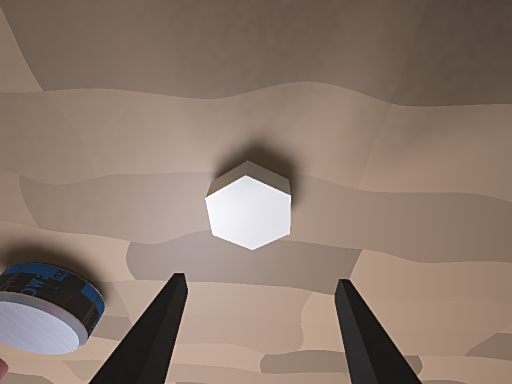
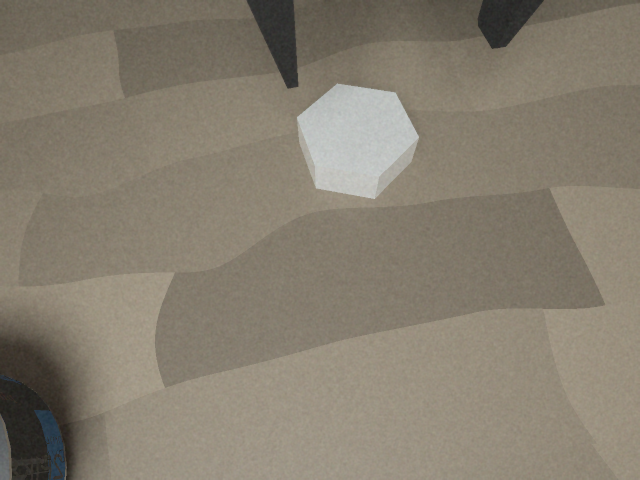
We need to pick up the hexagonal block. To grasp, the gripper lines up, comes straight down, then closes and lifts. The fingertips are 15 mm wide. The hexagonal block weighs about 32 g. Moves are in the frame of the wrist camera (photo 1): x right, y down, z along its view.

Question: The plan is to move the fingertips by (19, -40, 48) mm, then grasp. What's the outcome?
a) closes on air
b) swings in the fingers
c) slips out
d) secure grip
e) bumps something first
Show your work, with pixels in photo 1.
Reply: Open fingertips: (236, 193) and (342, 196)
Their height above the table: -4 mm
Way in: a finger hits the hexagonal block at (228, 205).
Answer: e

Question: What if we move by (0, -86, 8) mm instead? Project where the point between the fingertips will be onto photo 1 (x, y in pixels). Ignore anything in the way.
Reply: (260, 103)

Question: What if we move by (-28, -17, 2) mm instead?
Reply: (199, 247)

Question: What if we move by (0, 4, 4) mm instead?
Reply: (260, 289)

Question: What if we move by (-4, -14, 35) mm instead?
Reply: (253, 239)

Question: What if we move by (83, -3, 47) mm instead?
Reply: (388, 253)

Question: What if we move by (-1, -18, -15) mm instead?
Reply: (258, 253)

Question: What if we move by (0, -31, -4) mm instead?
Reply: (260, 216)
